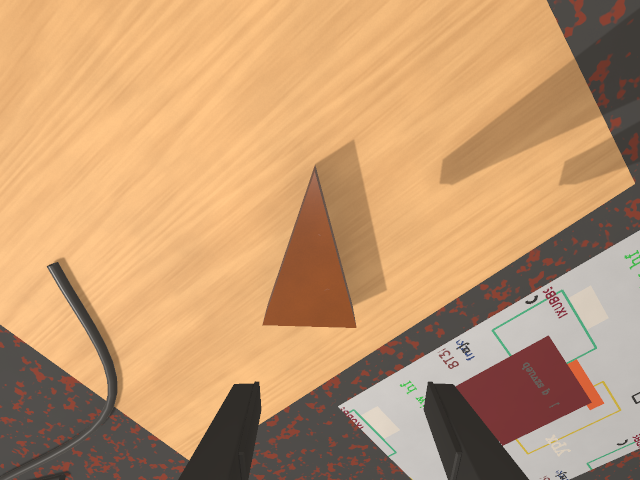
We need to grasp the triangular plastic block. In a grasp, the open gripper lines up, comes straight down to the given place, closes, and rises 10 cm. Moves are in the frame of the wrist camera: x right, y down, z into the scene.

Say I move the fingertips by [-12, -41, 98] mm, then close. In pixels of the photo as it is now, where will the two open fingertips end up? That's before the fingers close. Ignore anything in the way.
[268, 267] and [362, 268]

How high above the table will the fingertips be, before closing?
11 mm

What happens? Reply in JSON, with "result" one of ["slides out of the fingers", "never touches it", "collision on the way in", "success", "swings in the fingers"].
{"result": "success"}

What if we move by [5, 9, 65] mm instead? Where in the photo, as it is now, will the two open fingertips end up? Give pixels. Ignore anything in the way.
[288, 358] and [398, 359]

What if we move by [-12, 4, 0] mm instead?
[229, 404] and [393, 404]

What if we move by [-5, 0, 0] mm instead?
[246, 395] and [411, 395]

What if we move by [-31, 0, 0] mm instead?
[179, 395] and [344, 395]
